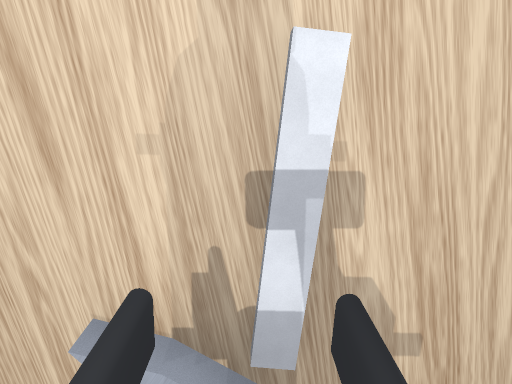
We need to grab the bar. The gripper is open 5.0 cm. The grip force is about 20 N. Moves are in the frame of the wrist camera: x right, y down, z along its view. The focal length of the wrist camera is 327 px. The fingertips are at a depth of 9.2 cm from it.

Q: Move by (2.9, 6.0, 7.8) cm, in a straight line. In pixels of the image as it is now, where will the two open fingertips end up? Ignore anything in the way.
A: (258, 377) and (354, 379)

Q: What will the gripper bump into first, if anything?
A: Nothing
